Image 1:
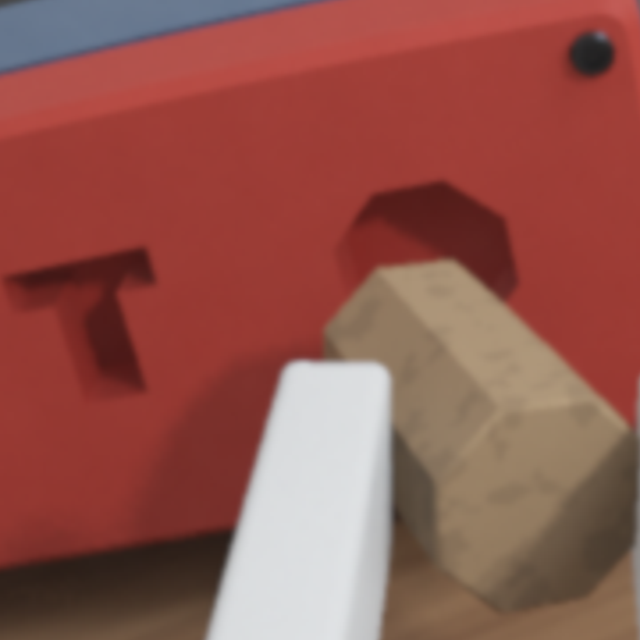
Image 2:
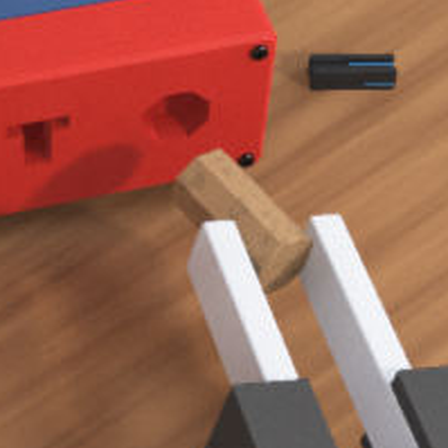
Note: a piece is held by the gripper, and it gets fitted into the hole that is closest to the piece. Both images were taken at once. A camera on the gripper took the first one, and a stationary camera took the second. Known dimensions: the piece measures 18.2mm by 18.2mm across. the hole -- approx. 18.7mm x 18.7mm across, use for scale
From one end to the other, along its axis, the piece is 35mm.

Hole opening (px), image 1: [426, 266]
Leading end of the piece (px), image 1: [415, 353]
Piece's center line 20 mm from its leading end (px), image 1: [484, 434]
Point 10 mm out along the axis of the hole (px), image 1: [421, 305]
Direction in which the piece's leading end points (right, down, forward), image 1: [-0.35, -0.42, 0.84]
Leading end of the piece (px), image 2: [199, 177]
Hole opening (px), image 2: [175, 117]
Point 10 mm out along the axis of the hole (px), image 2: [186, 144]
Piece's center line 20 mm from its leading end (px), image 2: [247, 227]
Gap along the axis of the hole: 21.5 mm
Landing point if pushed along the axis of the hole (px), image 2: [175, 116]
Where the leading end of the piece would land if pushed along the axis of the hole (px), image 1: [426, 265]

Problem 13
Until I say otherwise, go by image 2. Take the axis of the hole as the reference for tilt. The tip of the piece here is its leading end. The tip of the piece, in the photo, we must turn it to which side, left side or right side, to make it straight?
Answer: right

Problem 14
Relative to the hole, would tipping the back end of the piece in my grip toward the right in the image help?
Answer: No

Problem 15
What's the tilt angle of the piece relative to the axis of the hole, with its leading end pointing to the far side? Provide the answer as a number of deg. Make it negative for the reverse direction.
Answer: -6

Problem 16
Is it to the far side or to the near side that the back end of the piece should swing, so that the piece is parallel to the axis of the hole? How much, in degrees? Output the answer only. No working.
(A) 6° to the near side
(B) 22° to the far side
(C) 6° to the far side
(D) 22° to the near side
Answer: A

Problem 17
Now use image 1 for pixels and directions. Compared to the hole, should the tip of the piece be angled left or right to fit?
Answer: Right.

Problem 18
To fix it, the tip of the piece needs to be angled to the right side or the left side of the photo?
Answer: It needs to be angled to the right side.

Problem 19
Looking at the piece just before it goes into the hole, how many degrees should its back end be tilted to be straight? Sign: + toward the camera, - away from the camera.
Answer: -7°
